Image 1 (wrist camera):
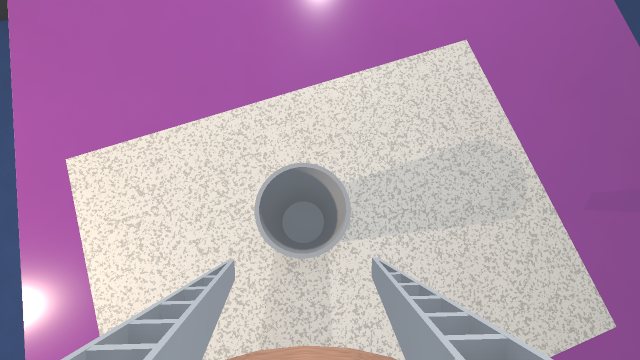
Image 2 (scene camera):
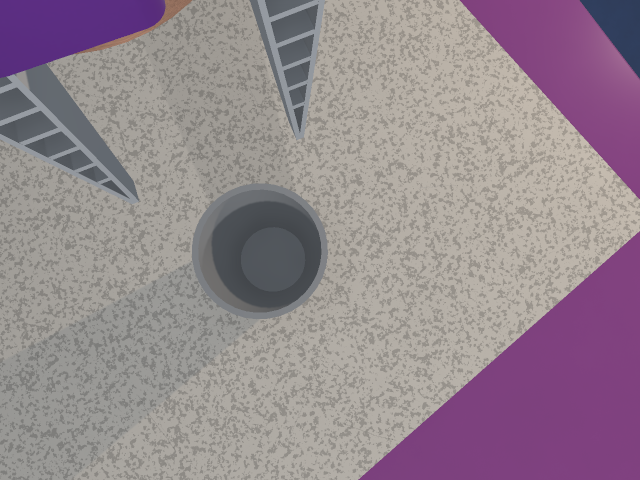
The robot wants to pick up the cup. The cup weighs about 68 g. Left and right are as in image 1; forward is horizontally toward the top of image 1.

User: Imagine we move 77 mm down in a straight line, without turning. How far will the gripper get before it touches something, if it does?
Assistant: All the way
